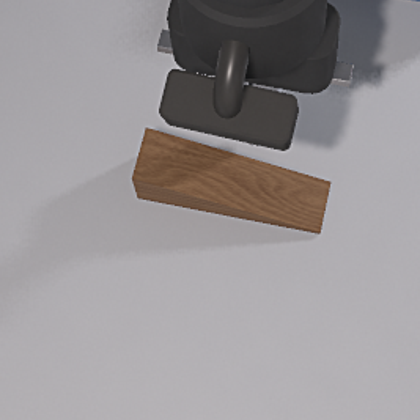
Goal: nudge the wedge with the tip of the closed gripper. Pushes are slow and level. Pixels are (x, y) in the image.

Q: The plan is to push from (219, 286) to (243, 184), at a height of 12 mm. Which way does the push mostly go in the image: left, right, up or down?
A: up

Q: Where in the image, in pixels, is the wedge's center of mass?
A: (208, 179)

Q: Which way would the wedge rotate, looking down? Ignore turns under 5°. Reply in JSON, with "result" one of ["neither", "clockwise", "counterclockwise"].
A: {"result": "counterclockwise"}
